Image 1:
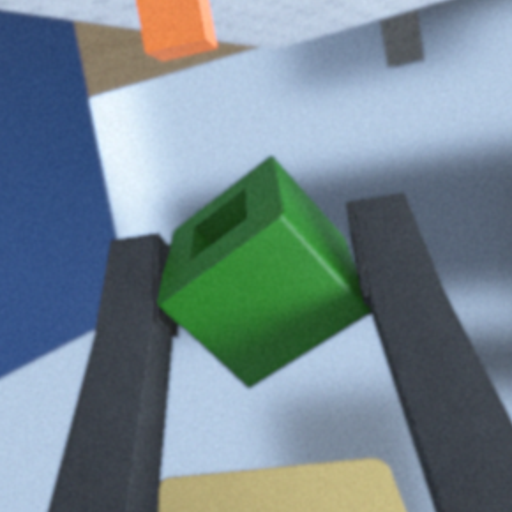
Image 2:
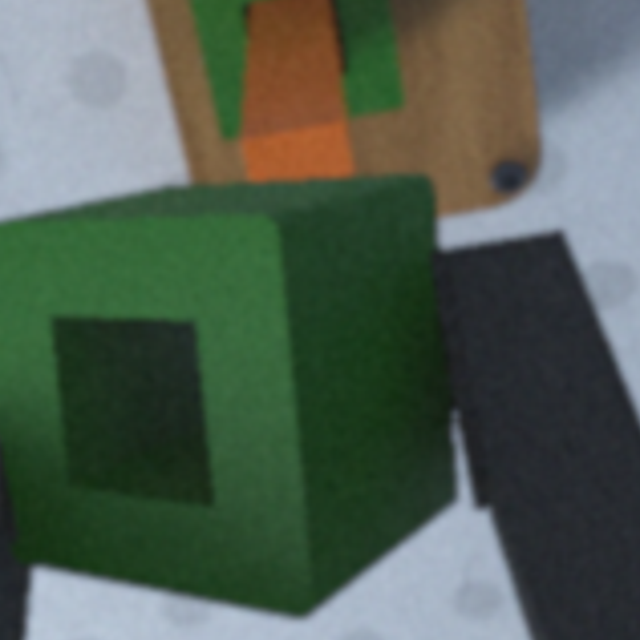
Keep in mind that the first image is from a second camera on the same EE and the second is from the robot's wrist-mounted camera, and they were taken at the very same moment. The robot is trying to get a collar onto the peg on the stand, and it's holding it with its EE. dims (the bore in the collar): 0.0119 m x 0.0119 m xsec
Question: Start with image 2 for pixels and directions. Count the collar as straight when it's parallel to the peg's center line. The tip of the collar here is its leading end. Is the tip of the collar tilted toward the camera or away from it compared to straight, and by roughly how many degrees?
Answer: Away from the camera, 17°

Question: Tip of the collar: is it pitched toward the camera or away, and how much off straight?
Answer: Away, 17°

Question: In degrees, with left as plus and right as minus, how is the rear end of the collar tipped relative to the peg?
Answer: +30°

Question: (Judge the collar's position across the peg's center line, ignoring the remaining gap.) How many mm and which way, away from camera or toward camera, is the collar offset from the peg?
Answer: 1 mm away from the camera.

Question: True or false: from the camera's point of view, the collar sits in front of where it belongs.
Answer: False
